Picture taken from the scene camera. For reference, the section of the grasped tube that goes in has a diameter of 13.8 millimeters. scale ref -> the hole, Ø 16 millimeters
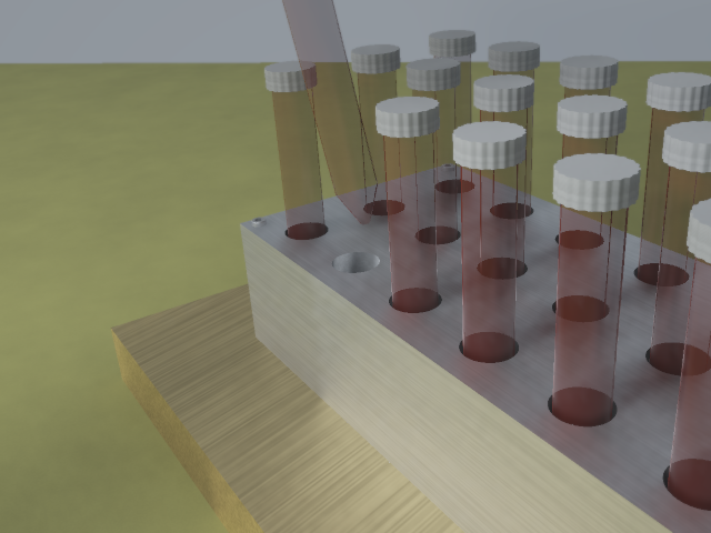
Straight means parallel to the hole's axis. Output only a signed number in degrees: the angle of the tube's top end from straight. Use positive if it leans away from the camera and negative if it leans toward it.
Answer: -5
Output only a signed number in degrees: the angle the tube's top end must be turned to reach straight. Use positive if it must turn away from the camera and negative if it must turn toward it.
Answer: 5
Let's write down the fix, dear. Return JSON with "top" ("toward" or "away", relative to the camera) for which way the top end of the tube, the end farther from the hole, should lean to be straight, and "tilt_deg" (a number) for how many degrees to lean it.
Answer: {"top": "away", "tilt_deg": 5}
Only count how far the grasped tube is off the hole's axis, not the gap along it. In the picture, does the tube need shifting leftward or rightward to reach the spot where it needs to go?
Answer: It needs shifting leftward.
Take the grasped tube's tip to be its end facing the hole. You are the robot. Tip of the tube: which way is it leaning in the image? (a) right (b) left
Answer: a
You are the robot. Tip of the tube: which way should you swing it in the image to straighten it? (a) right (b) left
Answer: b
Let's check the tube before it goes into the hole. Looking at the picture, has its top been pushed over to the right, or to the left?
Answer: Left
